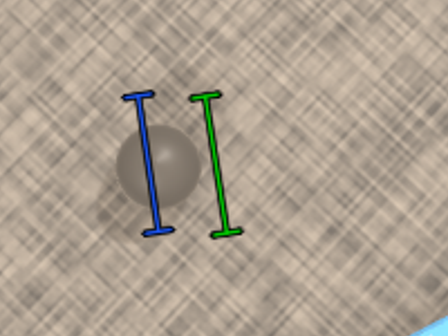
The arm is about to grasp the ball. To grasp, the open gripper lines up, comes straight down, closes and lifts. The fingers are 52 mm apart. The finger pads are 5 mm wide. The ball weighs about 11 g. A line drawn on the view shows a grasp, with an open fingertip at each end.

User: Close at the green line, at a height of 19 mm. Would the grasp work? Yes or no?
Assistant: No
